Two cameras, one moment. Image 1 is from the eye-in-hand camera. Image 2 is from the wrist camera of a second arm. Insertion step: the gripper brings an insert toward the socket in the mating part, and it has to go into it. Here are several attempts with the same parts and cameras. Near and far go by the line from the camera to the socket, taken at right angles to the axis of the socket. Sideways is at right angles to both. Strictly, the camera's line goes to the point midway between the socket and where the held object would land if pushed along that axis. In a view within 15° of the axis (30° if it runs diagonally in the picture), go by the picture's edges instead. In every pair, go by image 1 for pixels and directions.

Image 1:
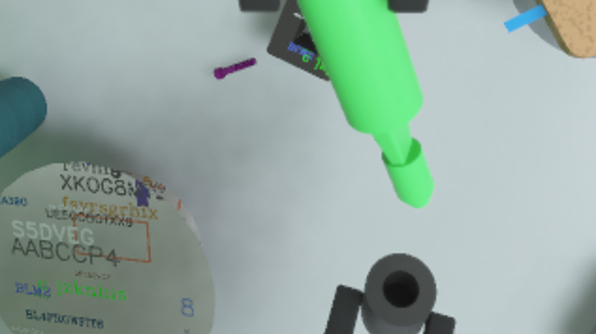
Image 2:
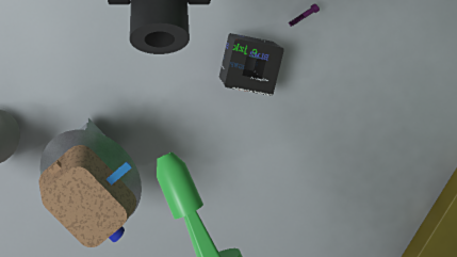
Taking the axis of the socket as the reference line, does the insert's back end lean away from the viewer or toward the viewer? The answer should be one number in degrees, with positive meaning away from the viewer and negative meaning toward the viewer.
14.4
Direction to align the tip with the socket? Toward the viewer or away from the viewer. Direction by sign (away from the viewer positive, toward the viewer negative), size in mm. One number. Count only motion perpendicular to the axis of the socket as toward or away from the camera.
-12.2
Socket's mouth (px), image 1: (400, 289)

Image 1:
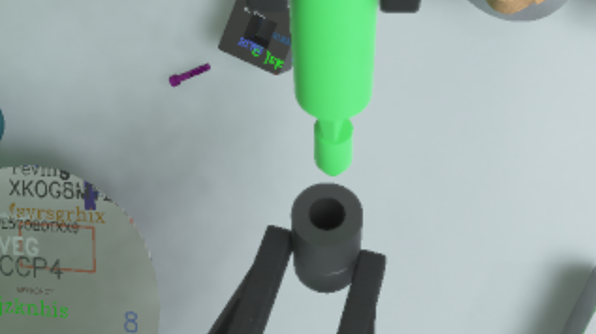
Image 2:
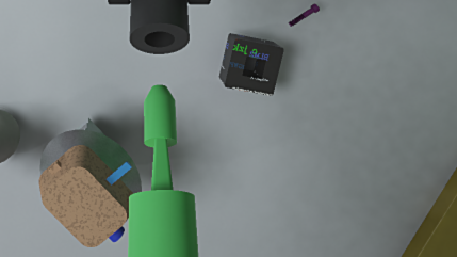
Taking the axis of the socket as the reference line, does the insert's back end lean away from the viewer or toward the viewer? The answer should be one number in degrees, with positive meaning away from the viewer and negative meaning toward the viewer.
0.0
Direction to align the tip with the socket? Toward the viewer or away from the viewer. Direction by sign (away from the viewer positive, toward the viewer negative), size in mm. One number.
-4.5
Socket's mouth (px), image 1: (327, 213)

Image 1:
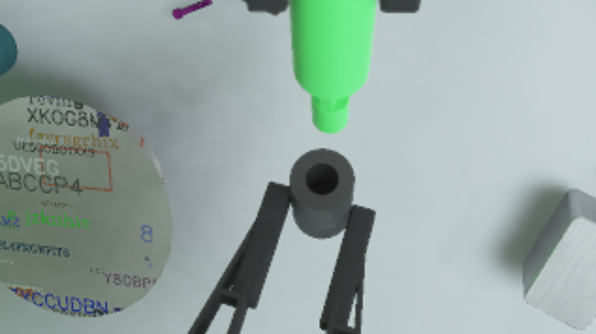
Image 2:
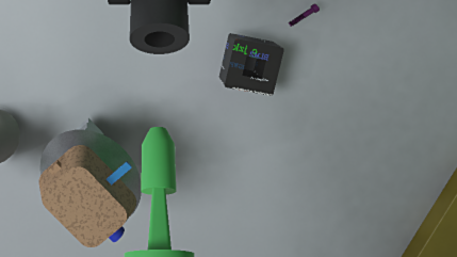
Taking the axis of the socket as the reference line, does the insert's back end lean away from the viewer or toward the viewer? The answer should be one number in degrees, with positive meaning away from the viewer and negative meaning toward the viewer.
0.0
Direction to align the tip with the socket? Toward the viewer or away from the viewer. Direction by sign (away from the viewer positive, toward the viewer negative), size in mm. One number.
-4.3
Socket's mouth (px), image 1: (322, 178)

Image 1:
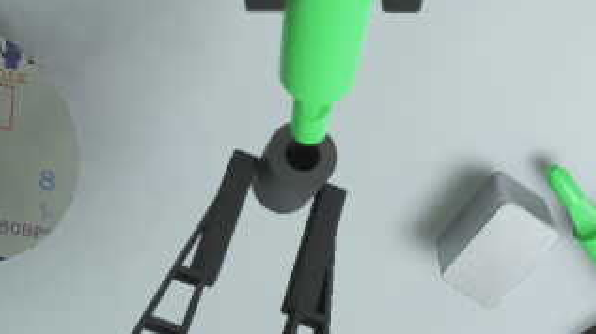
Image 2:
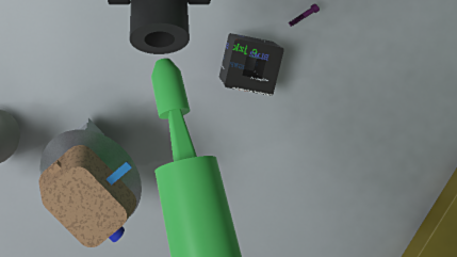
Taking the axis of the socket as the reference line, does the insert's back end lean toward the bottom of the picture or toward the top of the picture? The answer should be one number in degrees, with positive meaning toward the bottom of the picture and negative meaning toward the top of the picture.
-7.7
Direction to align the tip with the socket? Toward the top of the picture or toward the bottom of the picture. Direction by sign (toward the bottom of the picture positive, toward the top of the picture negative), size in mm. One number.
2.8
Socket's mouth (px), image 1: (302, 154)

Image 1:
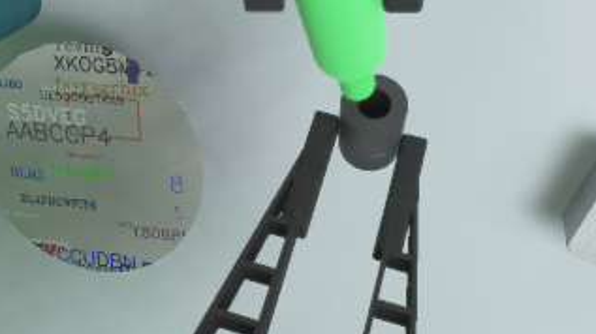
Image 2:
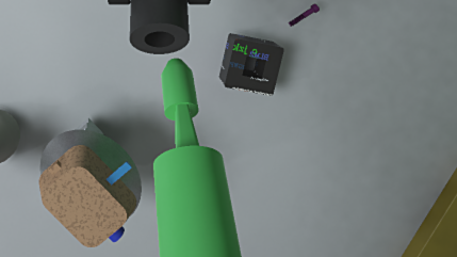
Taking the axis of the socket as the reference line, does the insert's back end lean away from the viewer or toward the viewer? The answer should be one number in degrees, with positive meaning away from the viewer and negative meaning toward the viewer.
-9.6
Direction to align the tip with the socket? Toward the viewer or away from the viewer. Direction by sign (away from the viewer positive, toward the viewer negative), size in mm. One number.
0.7
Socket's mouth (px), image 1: (374, 103)
